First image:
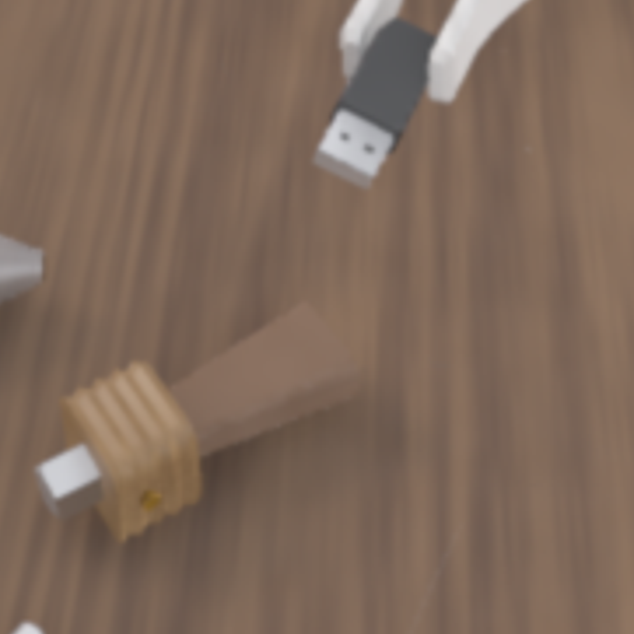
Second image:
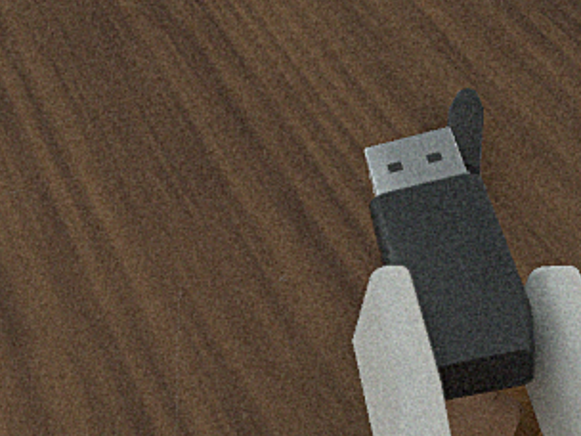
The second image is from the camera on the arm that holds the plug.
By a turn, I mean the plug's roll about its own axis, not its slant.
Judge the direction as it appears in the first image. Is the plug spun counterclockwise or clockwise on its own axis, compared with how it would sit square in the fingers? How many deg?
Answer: 19° clockwise
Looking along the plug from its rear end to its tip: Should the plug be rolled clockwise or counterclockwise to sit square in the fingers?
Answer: Clockwise
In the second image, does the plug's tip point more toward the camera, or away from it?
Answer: Away
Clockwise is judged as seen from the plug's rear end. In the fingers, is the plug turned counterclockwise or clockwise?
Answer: Counterclockwise
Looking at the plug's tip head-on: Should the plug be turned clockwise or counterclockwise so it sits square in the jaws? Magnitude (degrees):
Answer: 19° counterclockwise
